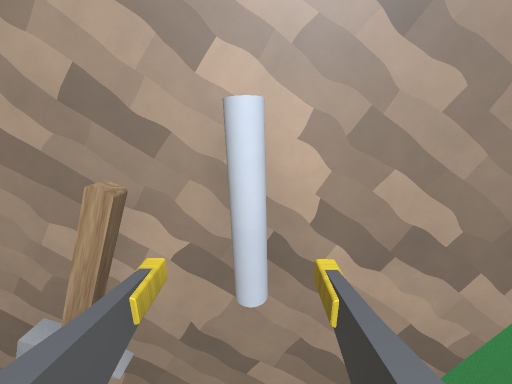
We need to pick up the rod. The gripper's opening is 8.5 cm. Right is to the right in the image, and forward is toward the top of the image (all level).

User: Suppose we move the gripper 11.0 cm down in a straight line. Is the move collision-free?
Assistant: No
